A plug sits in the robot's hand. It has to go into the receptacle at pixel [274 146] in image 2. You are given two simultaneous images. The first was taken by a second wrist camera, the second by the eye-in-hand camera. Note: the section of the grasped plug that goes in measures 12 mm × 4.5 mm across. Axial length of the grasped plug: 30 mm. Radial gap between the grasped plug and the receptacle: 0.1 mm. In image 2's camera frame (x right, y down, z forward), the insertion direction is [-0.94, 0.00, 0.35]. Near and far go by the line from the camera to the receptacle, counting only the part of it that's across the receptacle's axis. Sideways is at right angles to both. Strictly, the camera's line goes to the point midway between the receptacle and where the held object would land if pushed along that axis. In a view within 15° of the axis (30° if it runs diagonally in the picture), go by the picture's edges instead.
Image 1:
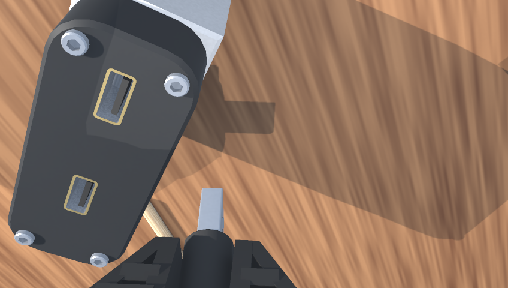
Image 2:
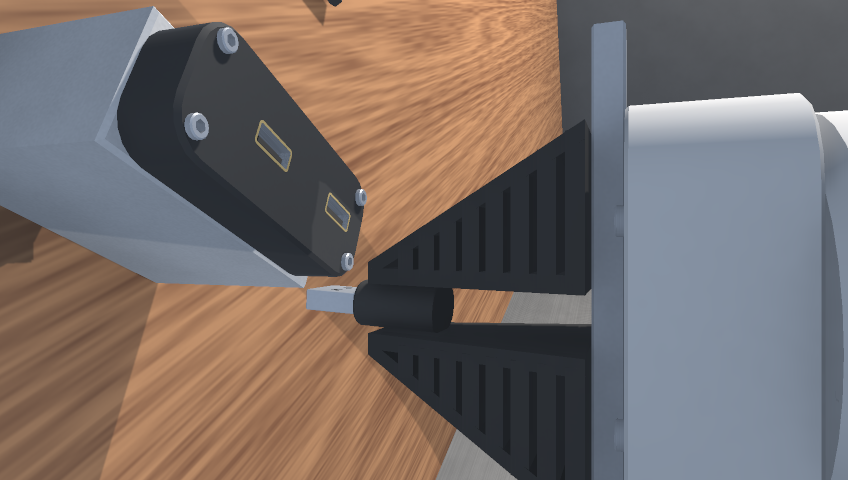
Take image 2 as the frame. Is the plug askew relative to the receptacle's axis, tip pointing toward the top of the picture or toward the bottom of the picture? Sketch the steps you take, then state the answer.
Tip at (320,296)
30 mm back along its center line: (443,308)
If it were straight, that would be at (444,301)
The difference has a component of 6.3 px toward the bottom of the picture
At about 4.71 px/mm, that's 6.3 / 4.71 = 1.3 mm
Its rear end leans asin(1.3 / 30) = 2° that way, so its tip points toward the top of the picture
=> up
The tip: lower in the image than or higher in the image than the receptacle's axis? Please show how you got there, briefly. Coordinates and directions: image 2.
Tip at (320,296), receptacle at (274,146)
Gap along the axis ≈ 7.8 mm
Pushed straight in, it lands at (290,295)
Its miss has a component of 148.8 px toward the bottom of the picture
Scale that way ≈ 4.37 px/mm
Offset = 148.8 / 4.37 = 34.1 mm
=> lower
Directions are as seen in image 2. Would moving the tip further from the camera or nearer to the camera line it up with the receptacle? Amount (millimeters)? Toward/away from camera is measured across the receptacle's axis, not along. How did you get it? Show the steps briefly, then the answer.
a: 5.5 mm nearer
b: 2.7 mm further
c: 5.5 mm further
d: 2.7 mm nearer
Image 2: tip at (320,296), receptacle at (274,146)
Image 1: tip at (213,206), receptacle at (80,195)
Let g be the gap along the axis, d the offset away from image 2's camera, and s the offset downward in image 2
s ≈ 34.1 mm
In image 2 it looks 6.5 mm out along the axis: 0.83 g + 0.56 d - 0.09 s = 6.5
In image 1 it looks -7.9 mm out along the axis: 0.77 g - 0.55 d - 0.32 s = -7.9
Solving: g = 7.8 mm, d = 5.5 mm
=> a
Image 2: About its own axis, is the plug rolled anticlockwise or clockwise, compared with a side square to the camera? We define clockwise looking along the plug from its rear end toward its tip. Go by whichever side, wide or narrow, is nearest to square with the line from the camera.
anticlockwise
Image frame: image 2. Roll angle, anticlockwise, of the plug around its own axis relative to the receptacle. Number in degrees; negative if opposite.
25
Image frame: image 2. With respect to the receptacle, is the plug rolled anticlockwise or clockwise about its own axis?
anticlockwise
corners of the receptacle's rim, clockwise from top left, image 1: (75,176), (95,183), (84,213), (65,207)
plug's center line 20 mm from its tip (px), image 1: (206,285)
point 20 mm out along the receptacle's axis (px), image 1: (48,264)
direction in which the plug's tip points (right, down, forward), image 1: [-0.01, -0.63, 0.78]
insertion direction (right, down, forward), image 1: [0.03, -0.62, 0.78]
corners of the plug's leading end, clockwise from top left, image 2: (306,289), (333,285), (332,303), (305,309)
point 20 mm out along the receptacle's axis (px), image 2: (354,141)
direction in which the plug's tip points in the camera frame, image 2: [-0.93, -0.05, 0.35]
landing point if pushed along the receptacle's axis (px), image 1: (217,181)
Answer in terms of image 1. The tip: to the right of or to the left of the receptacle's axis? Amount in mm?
right, 29.9 mm
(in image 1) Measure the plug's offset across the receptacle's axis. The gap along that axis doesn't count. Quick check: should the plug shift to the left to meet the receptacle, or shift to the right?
It should shift to the left.
